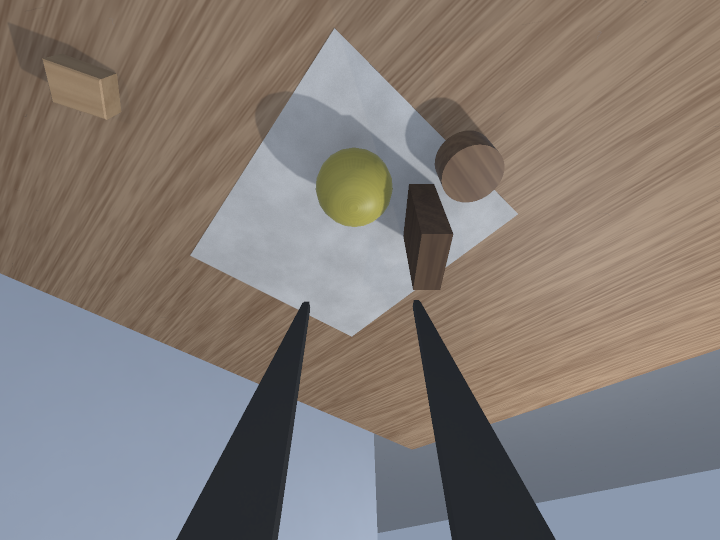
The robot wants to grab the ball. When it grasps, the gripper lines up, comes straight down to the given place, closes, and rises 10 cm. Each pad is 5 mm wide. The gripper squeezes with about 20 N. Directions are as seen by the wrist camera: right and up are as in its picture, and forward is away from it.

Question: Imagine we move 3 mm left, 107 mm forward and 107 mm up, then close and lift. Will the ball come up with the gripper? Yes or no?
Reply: No

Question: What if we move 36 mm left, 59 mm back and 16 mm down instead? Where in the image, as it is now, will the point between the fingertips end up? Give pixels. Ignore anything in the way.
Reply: [216, 391]

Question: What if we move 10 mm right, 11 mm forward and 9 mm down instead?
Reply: [382, 319]
